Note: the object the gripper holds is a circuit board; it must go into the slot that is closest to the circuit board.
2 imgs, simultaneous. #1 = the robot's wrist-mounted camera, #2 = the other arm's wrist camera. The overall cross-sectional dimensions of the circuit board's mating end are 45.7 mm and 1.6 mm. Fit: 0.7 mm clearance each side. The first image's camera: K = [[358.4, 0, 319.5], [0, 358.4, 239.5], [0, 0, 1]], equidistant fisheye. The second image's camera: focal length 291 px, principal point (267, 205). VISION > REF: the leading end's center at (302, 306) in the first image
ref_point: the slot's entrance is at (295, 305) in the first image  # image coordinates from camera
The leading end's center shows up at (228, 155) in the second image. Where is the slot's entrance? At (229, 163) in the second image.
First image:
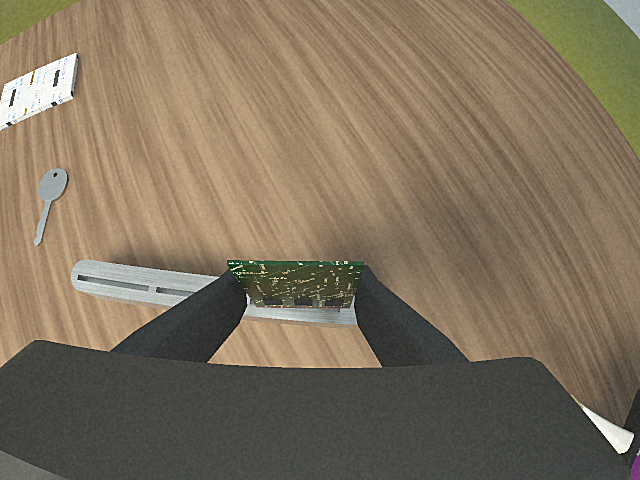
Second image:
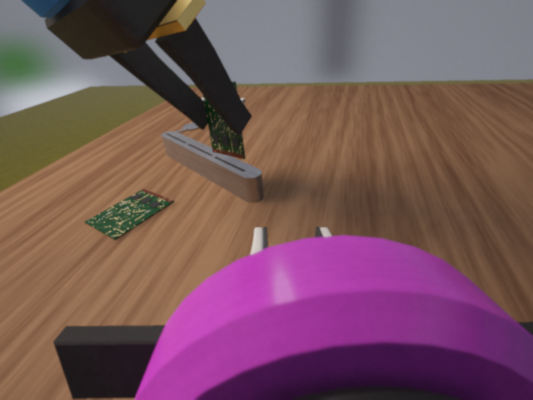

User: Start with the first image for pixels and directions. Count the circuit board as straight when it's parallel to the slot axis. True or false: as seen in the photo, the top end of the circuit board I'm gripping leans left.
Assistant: True

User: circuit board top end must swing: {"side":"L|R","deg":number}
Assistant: {"side":"R","deg":6}
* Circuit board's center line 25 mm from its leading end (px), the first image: (300, 293)
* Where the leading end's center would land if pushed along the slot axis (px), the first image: (301, 309)
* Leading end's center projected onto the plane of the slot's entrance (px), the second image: (229, 165)

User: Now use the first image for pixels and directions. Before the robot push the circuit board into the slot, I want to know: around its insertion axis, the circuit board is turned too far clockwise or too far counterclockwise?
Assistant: Too far counterclockwise

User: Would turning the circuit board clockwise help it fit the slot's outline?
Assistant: Yes.
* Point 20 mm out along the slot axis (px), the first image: (297, 299)

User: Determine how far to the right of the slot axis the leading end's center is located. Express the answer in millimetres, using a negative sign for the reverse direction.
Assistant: 3.3

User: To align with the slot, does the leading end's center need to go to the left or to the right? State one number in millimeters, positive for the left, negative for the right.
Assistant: 3.3
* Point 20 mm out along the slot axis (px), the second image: (225, 143)
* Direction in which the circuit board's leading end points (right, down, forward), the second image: [0.09, 0.89, 0.44]

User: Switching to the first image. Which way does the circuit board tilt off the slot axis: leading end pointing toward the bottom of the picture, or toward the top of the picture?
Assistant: Down

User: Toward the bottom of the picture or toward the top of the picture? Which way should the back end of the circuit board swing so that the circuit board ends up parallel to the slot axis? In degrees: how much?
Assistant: 5 deg down

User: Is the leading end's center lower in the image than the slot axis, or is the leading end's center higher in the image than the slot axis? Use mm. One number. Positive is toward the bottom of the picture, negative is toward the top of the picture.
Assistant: 1.9

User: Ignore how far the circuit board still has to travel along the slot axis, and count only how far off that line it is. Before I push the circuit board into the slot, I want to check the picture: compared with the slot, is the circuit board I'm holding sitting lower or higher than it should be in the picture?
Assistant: lower
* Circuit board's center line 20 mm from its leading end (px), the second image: (224, 133)

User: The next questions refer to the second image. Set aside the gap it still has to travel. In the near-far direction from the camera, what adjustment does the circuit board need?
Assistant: Move it farther from the camera.

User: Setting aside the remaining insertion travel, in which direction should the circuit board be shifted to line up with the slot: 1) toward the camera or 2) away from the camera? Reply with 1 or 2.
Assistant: 2
